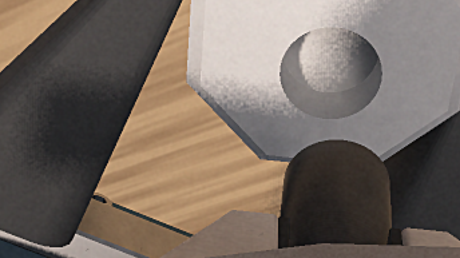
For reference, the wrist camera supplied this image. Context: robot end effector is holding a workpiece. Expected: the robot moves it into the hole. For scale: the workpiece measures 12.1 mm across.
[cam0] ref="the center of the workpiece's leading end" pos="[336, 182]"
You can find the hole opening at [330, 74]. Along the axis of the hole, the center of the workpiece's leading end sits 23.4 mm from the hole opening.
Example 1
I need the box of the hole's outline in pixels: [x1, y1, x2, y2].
[279, 27, 381, 118]
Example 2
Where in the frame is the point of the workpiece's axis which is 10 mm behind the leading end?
[335, 234]
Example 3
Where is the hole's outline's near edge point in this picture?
[329, 27]
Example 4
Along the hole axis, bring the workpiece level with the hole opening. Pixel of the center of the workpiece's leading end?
[334, 88]
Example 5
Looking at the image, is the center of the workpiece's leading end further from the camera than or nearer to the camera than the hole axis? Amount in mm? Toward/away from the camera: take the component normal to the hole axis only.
2 mm further
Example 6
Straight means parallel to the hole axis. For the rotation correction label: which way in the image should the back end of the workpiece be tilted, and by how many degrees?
Right, 2°
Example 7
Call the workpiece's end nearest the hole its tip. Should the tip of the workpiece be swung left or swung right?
It should be swung left.
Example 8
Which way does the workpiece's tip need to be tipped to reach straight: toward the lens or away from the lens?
Away from the lens, by 2°.
